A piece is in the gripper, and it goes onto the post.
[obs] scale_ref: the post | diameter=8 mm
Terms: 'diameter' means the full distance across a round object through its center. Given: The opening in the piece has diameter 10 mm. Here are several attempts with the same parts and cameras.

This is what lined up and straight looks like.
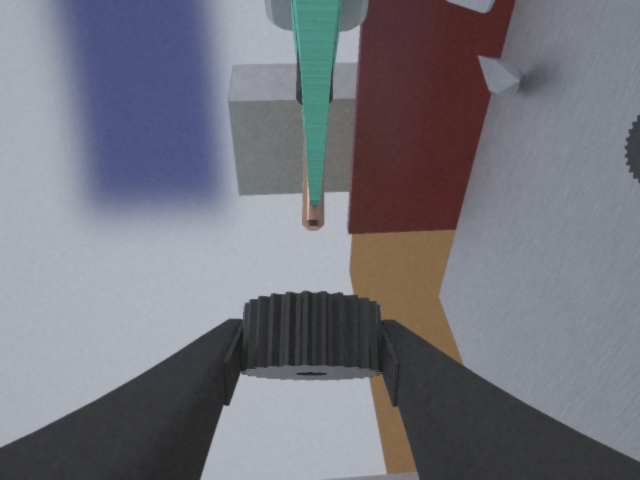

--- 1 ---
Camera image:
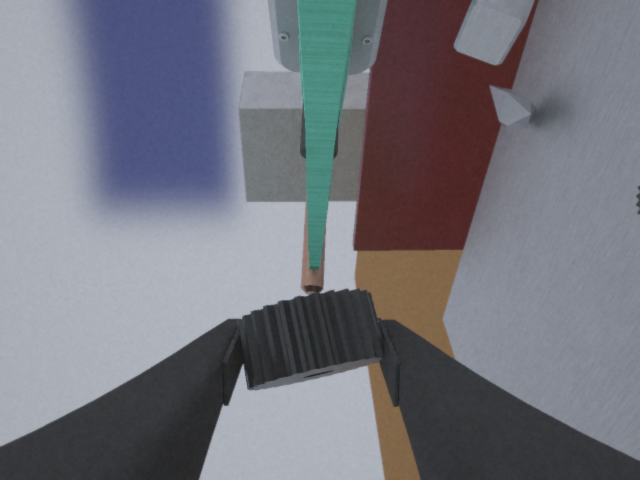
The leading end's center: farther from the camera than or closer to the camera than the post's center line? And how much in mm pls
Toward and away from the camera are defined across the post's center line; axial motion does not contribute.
4.4 mm closer
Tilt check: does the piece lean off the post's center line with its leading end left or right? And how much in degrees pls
15° left
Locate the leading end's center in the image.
[304, 310]
